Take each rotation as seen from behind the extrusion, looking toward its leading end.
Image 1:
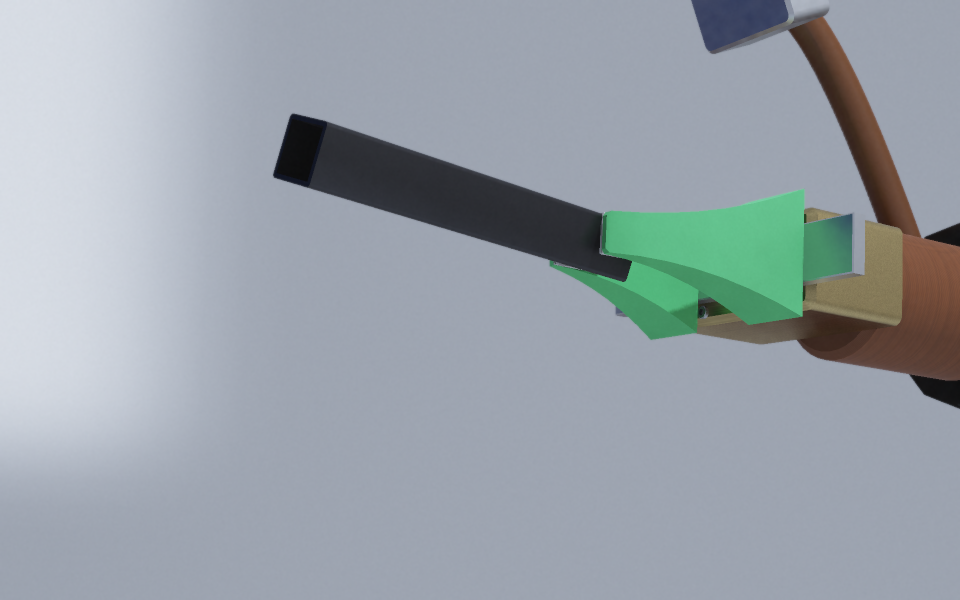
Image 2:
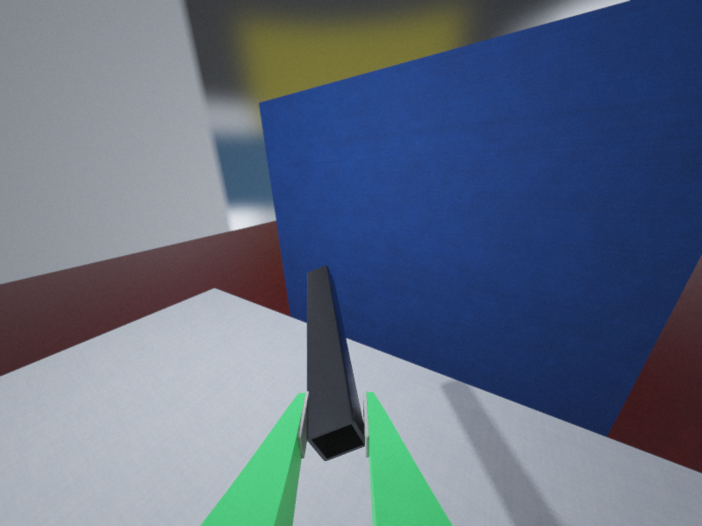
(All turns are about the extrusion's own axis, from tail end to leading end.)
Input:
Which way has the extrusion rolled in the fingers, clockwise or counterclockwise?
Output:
Counterclockwise

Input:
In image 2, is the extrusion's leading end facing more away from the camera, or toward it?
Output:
Away
